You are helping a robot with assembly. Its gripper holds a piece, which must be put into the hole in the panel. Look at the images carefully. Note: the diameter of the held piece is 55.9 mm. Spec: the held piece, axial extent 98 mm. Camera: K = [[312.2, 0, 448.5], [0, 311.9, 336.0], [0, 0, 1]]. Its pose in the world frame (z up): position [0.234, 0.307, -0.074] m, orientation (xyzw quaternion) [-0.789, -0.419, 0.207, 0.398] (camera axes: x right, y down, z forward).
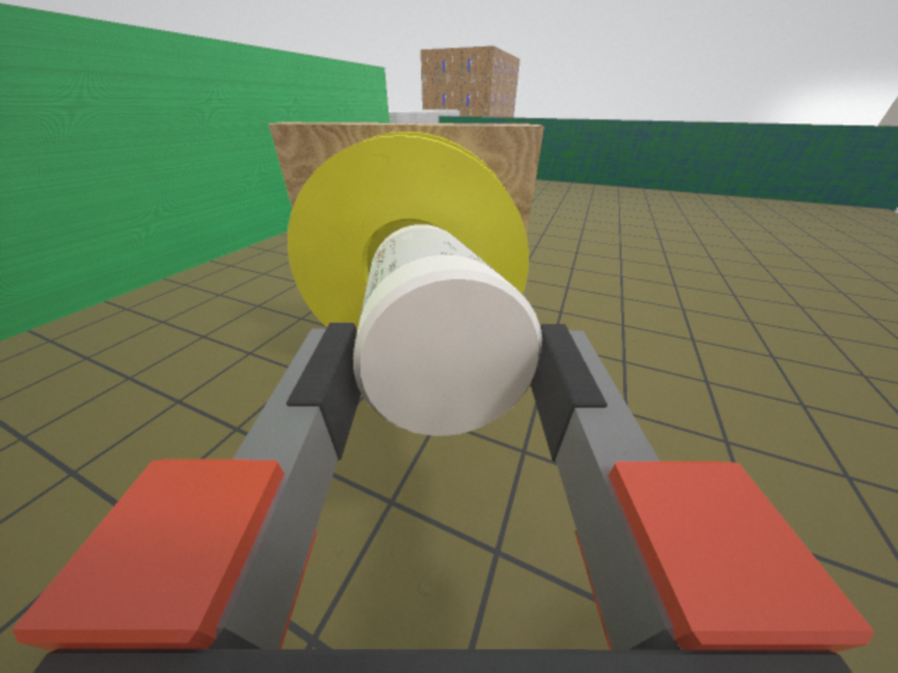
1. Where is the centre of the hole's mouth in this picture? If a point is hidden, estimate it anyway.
[412, 270]
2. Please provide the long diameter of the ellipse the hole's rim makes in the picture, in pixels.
96
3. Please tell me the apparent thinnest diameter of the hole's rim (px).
87
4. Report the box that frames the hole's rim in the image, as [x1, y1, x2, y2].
[364, 222, 459, 310]
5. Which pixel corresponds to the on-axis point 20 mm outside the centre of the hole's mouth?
[409, 285]
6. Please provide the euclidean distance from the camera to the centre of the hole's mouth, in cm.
19.5 cm
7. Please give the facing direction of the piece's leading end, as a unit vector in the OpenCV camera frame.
[-0.17, -0.44, 0.88]
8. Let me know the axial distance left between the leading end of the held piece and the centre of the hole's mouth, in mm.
14.3
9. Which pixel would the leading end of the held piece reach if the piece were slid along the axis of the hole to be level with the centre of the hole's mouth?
[423, 265]
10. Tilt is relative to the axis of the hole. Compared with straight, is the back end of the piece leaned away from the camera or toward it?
Toward the camera
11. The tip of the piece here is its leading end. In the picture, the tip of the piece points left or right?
left
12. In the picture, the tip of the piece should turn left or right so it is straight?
right
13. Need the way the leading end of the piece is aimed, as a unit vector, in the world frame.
[-0.90, 0.41, -0.18]
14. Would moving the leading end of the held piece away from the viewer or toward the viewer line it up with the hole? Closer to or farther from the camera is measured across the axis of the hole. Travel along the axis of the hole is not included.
Away
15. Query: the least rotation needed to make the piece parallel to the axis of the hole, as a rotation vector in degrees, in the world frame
[6, 9, -10]
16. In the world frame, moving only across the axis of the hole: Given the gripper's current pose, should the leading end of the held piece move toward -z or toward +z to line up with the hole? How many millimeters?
3.1 mm -z
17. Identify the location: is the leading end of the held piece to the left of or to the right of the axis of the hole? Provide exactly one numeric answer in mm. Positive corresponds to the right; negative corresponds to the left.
5.7
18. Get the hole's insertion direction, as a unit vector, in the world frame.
[-0.83, 0.56, 0.00]
